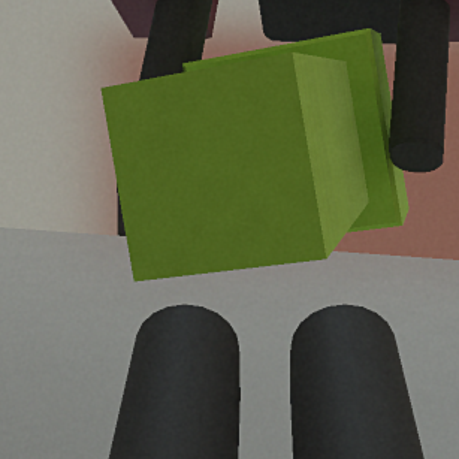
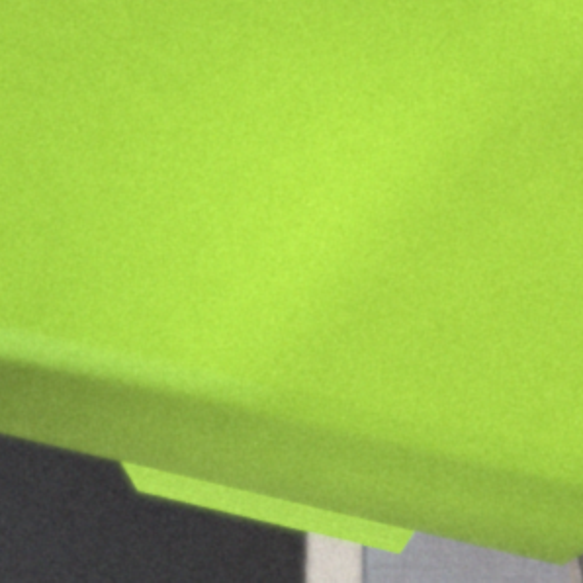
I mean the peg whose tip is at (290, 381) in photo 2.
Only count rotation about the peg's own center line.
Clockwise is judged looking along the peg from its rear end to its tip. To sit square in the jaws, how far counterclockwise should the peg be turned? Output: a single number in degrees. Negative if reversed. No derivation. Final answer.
11
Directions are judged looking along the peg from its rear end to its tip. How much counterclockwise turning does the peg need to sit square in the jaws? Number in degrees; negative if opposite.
11
